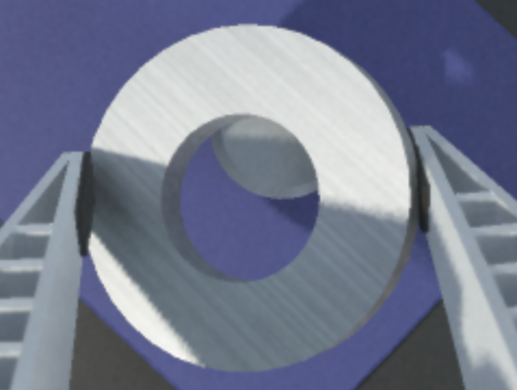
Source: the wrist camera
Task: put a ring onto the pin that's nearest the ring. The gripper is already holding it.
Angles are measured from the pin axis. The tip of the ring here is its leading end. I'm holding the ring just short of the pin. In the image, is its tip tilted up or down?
Down
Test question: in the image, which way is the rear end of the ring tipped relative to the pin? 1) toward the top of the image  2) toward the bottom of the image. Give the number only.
1
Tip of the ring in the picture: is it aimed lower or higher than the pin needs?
lower
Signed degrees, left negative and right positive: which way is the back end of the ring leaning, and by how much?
-20°
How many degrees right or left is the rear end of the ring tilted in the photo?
20° left.
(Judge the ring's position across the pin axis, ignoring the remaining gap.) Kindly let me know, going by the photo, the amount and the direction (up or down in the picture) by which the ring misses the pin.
Down, 12 mm
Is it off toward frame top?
No
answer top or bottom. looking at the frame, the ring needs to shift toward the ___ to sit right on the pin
top
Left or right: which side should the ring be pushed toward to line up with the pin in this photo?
right
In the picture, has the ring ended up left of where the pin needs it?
Yes
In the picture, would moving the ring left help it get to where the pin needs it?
No
